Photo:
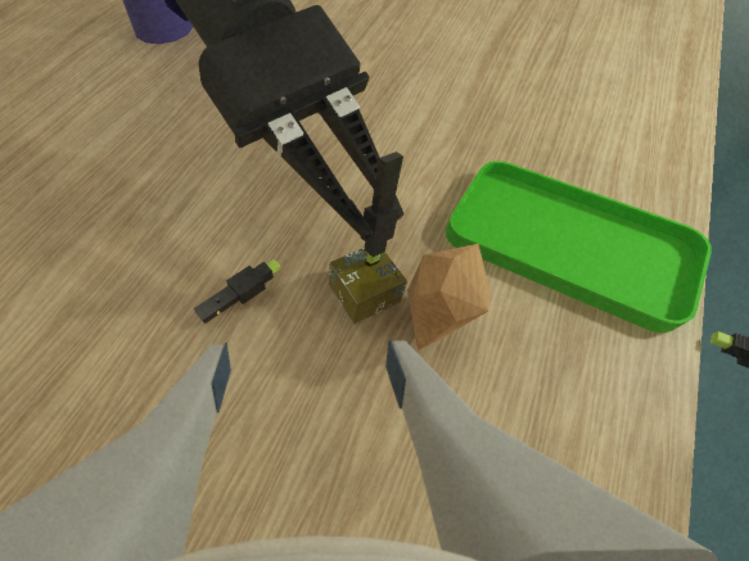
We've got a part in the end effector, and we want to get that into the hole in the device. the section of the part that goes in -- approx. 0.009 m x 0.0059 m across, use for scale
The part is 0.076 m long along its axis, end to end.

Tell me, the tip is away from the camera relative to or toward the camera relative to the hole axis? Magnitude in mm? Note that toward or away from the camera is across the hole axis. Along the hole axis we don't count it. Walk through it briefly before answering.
Tip at (372,259), hole at (371,261)
Gap along the axis ≈ 3.1 mm
Pushed straight in, it lands at (372,262)
Its miss has a component of 1.5 px toward the camera
Scale that way ≈ 1.09 px/mm
Offset = 1.5 / 1.09 = 1.4 mm
Answer: Toward, 1.4 mm
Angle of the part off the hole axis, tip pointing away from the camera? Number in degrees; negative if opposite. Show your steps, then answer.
If it were straight, the part would be seen about 39° from end-on
It's seen about 50° from end-on
Its upper end leans 50 - 39 = 11° away from the camera, so its tip points toward the camera
Answer: -11
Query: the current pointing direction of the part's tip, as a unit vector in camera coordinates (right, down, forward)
[0.00, 0.60, 0.80]
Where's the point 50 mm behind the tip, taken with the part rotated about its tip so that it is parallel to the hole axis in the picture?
(382,207)
